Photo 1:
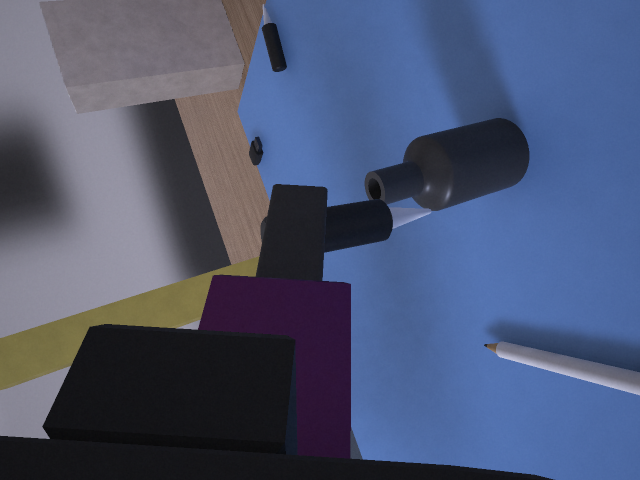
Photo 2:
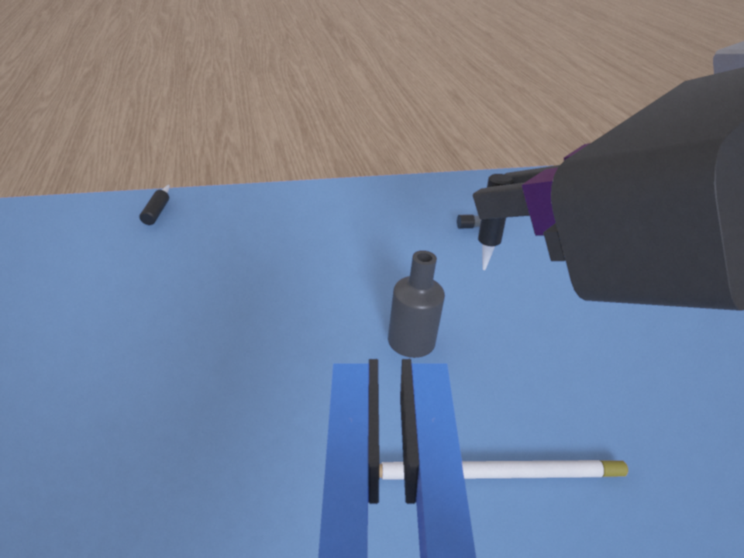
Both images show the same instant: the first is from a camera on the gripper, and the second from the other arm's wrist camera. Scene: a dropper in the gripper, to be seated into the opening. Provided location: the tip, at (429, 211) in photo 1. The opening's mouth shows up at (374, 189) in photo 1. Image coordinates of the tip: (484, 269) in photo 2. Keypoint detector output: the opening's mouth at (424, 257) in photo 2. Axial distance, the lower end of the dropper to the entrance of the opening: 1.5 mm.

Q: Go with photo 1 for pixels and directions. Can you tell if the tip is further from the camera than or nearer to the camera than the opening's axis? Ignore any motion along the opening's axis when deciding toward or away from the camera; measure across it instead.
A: nearer
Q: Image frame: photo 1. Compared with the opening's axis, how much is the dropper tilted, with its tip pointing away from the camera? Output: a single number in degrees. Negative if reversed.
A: 0
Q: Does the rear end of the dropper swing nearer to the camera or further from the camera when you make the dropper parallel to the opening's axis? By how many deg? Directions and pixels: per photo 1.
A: 0°
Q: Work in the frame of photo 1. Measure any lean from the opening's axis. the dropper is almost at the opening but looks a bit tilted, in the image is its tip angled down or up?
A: its tip is angled down.
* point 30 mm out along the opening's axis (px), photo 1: (301, 210)
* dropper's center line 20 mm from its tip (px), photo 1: (372, 221)
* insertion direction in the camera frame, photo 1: [0.88, -0.28, 0.37]
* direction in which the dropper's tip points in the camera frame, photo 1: [0.91, -0.17, 0.37]
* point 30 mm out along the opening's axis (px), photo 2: (432, 210)
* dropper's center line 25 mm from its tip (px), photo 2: (492, 227)
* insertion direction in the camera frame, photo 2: [-0.07, 0.78, 0.63]
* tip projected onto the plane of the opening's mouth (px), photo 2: (483, 271)
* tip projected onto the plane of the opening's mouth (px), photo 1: (433, 209)
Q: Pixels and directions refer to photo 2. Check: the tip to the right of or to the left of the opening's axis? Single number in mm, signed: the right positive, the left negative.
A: +32.2
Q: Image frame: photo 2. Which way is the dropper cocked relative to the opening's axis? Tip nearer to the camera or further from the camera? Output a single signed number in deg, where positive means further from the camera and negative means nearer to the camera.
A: -6
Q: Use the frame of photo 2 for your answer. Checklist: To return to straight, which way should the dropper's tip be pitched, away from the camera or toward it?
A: The tip should be pitched 6° away from the camera.
